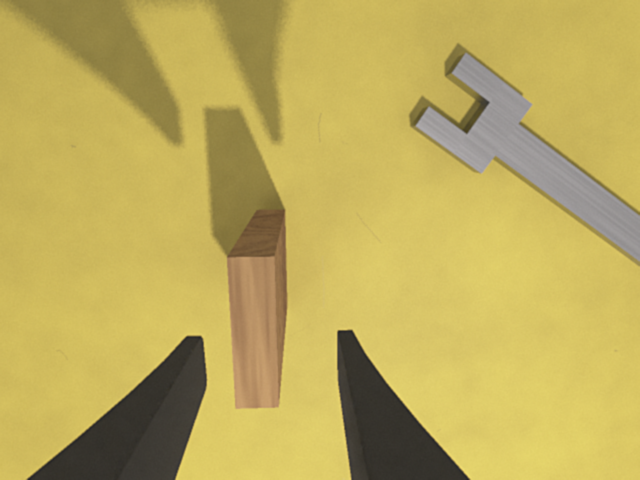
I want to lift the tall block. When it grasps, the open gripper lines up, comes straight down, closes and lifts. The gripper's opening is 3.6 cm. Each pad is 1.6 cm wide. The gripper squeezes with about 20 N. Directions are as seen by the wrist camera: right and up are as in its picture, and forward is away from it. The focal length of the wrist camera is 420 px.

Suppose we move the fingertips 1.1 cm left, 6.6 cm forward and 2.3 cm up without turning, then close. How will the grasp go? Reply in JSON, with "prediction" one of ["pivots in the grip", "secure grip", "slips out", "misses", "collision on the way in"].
{"prediction": "secure grip"}
